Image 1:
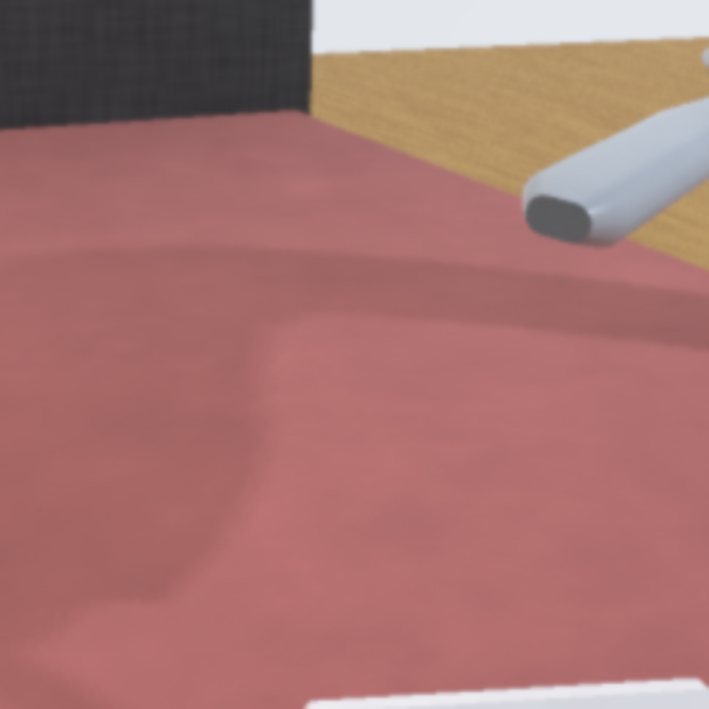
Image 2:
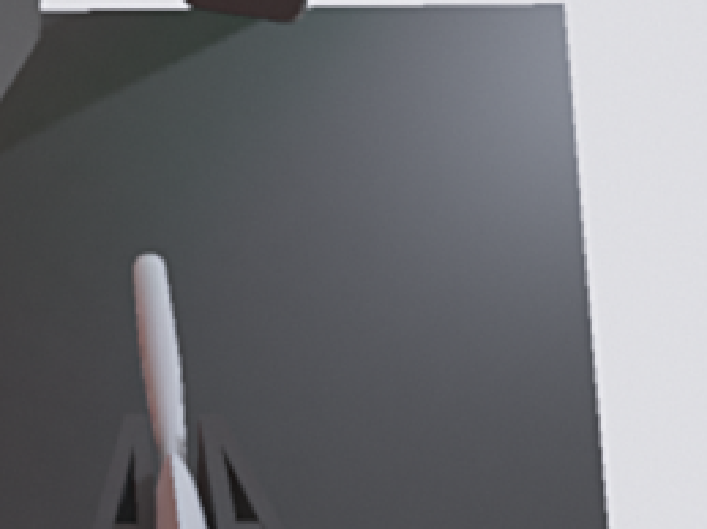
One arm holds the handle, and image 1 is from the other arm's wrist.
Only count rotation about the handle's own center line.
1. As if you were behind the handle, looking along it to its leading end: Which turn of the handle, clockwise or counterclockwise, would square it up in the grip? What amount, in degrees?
7 degrees clockwise
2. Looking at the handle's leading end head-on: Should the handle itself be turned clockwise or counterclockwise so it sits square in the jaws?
Counterclockwise
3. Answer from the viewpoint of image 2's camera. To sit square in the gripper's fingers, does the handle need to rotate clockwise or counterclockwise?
Clockwise
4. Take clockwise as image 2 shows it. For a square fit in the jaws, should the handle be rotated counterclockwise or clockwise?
Clockwise
